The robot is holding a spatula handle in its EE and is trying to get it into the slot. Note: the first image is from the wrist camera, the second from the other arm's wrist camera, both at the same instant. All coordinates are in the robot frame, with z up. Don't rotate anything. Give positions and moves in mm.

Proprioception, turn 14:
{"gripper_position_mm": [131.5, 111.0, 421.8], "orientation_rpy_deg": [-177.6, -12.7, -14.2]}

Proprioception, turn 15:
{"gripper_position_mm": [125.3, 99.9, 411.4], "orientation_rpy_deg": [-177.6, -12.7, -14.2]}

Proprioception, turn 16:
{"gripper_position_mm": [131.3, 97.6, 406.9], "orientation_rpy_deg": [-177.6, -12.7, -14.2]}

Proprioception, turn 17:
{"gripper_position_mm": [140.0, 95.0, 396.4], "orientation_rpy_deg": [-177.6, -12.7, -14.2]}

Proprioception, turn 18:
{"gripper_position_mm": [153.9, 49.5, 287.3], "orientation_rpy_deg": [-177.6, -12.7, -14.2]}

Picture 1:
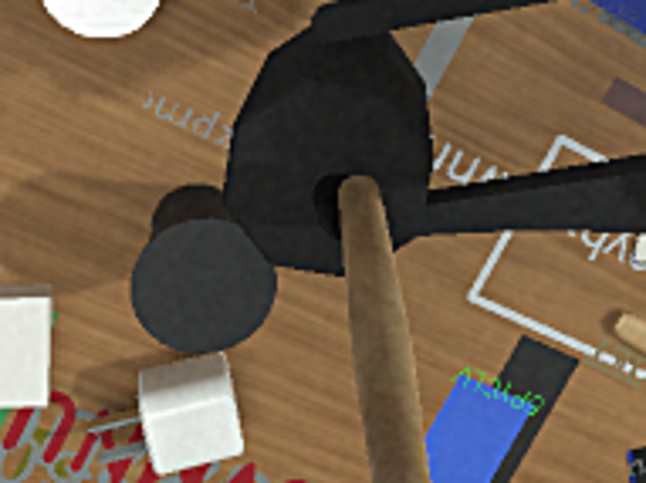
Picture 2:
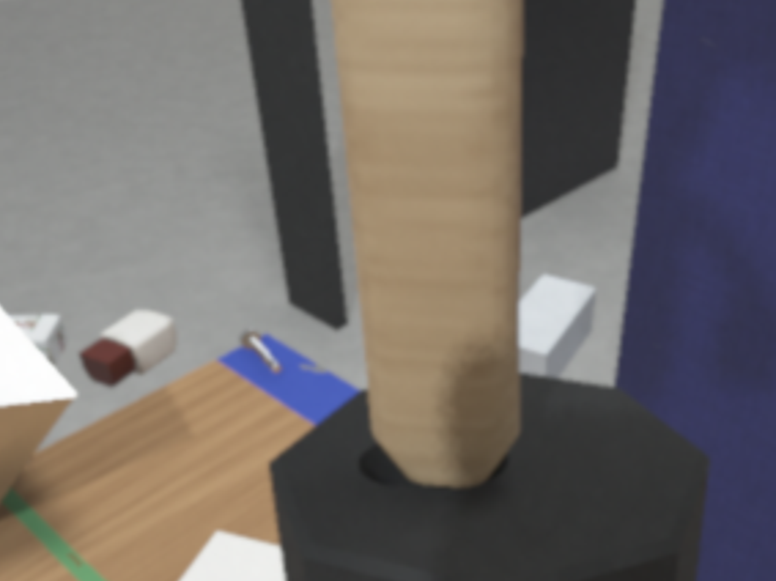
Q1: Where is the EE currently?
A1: [153.9, 49.5, 287.3]

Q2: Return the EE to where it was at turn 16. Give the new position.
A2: [131.3, 97.6, 406.9]

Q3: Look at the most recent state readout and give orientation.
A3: [-177.6, -12.7, -14.2]
